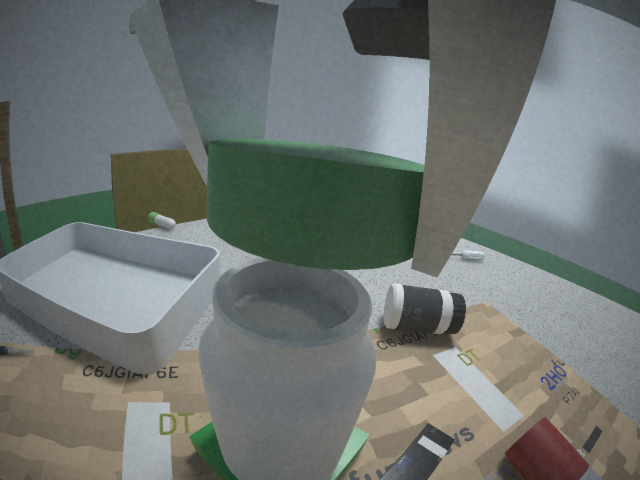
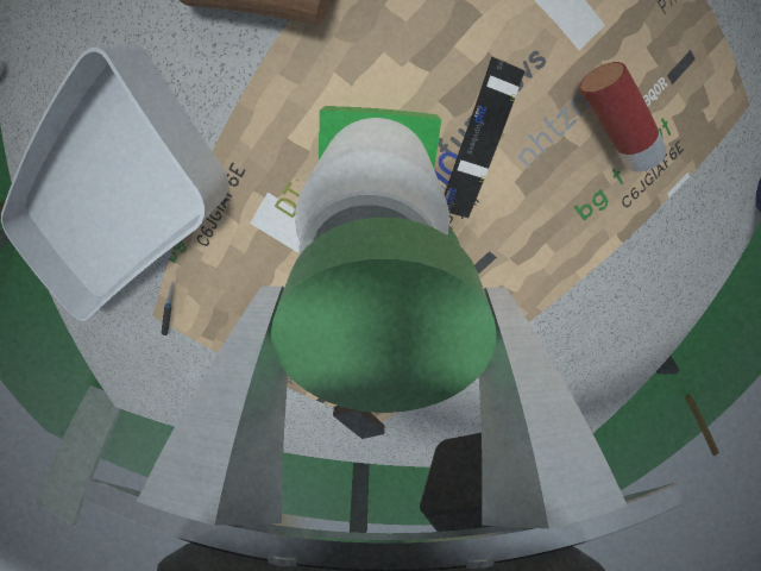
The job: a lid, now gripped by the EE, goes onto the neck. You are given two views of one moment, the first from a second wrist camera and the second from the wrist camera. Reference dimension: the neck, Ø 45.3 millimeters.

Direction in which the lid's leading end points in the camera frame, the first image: [-0.12, 0.92, 0.36]
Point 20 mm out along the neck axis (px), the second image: [366, 300]
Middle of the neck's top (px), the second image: [369, 258]
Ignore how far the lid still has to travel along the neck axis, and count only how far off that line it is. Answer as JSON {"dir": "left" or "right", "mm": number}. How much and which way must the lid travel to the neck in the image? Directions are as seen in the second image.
{"dir": "left", "mm": 4.7}
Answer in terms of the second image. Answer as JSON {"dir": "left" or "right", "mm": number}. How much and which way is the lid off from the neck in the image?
{"dir": "right", "mm": 4.7}
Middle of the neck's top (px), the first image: [293, 289]
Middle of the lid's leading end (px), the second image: [383, 305]
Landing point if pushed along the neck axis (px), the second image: [384, 259]
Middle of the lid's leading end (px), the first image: [316, 219]
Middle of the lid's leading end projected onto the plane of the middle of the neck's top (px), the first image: [306, 296]
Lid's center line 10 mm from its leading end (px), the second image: [383, 332]
